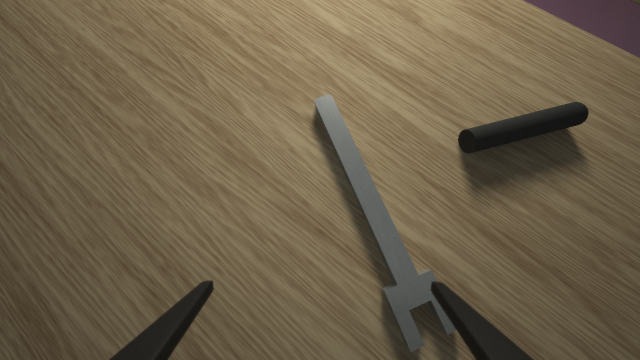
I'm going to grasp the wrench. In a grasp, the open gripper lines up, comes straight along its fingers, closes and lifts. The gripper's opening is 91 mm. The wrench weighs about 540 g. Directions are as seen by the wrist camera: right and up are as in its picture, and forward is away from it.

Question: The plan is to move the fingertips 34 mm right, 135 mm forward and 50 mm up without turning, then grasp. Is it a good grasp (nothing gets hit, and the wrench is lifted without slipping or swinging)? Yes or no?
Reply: No

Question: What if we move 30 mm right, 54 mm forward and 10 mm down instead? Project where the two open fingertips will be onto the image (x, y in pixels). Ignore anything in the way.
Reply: [297, 263] and [438, 264]

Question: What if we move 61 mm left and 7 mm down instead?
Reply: [68, 302] and [285, 303]

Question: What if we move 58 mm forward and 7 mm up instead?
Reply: [253, 235] and [389, 235]

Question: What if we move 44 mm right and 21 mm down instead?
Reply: [319, 336] and [537, 337]

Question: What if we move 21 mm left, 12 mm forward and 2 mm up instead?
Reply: [181, 269] and [374, 270]

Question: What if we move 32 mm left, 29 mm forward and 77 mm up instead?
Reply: [178, 118] and [346, 118]

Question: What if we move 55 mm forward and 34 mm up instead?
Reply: [251, 196] and [390, 196]
